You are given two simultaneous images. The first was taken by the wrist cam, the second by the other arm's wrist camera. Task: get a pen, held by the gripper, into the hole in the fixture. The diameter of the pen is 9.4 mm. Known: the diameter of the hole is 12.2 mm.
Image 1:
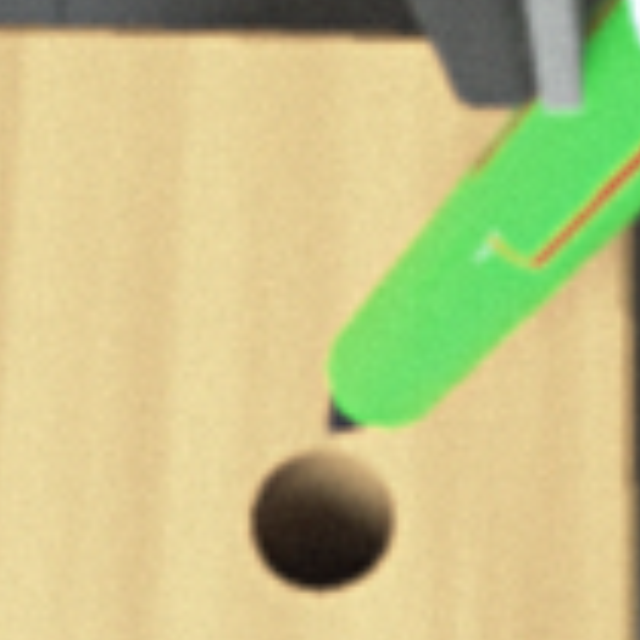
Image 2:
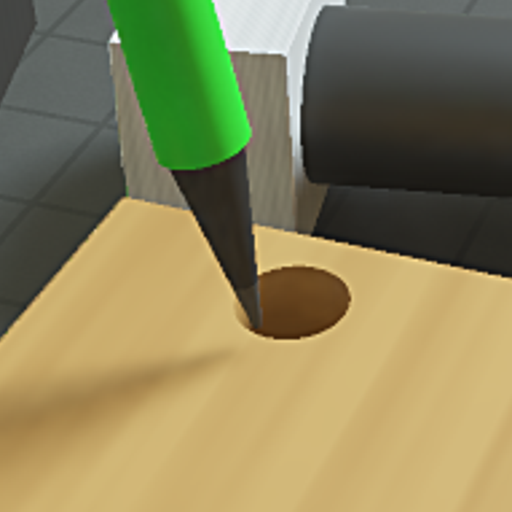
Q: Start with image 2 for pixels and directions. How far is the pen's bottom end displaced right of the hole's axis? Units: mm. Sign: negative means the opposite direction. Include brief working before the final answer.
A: Bottom at (257, 325), hole at (292, 301)
Gap along the axis ≈ 2.3 mm
Pushed straight in, it lands at (258, 343)
Its miss has a component of 36.5 px left
Scale that way ≈ 9.81 px/mm
Offset = 36.5 / 9.81 = 3.7 mm
So: -3.7
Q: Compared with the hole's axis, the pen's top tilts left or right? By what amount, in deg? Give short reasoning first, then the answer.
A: Bottom at (257, 325)
30 mm back along its center line: (180, 69)
If it were straight, that would be at (237, 76)
The difference has a component of 56.4 px left
At about 10.75 px/mm, that's 56.4 / 10.75 = 5.2 mm
Its top leans asin(5.2 / 30) = 10° that way, so its bottom points right
So: left, 10°
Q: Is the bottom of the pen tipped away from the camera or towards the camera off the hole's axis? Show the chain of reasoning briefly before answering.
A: If it were straight, the pen would be seen about 51° from end-on
It's seen about 57° from end-on
Its top leans 57 - 51 = 6° away from the camera, so its bottom points towards the camera
So: towards
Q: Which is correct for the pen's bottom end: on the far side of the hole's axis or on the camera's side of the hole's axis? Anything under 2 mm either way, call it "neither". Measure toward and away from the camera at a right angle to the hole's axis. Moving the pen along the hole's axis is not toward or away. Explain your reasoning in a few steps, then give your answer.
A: Bottom at (257, 325), hole at (292, 301)
Gap along the axis ≈ 2.3 mm
Pushed straight in, it lands at (258, 343)
Its miss has a component of 37.6 px towards the camera
Scale that way ≈ 6.19 px/mm
Offset = 37.6 / 6.19 = 6.1 mm
So: camera's side
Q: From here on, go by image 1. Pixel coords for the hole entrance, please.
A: (323, 520)
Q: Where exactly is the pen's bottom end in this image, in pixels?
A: (331, 430)
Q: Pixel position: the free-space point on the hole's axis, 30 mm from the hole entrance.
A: (320, 438)
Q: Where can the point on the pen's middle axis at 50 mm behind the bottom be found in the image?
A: (482, 264)
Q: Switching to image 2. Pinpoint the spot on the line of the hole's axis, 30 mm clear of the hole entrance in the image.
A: (275, 59)
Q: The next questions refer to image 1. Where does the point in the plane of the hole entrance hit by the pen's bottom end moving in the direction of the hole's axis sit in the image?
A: (331, 436)
